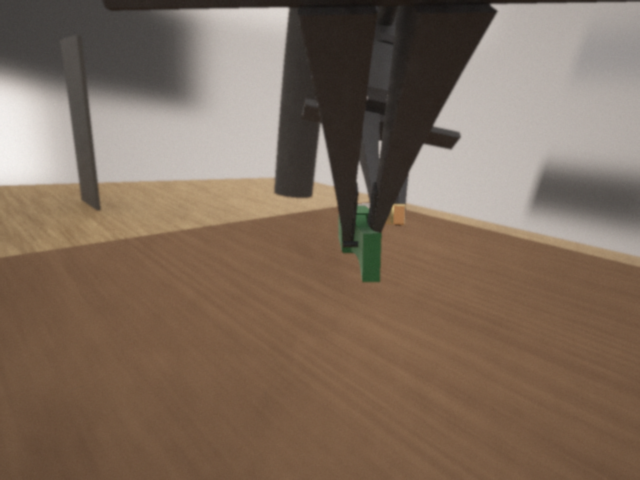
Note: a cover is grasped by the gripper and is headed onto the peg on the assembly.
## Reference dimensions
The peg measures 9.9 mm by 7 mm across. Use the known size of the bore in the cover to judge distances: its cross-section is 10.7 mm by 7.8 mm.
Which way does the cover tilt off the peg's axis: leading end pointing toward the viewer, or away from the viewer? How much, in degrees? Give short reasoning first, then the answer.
Leading end at (352, 222)
50 mm back along its center line: (368, 252)
If it were straight, that would be at (411, 230)
The difference has a component of 37.3 px toward the viewer
At about 3.27 px/mm, that's 37.3 / 3.27 = 11.4 mm
Its rear end leans asin(11.4 / 50) = 13° that way, so its leading end points away from the viewer
Final answer: Away, 13°
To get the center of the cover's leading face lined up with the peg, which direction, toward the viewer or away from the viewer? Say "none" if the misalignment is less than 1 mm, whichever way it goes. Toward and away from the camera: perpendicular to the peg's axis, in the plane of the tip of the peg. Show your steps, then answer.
Leading end at (352, 222), peg at (399, 214)
Gap along the axis ≈ 9.8 mm
Pushed straight on, it lands at (345, 221)
Its miss has a component of 52.7 px toward the viewer
Scale that way ≈ 1.96 px/mm
Offset = 52.7 / 1.96 = 26.9 mm
Final answer: Away
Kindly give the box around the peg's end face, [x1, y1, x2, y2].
[393, 205, 404, 223]
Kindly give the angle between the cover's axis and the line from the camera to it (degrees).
11°
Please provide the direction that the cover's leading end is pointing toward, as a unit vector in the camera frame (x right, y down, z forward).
[0.01, -0.22, 0.98]
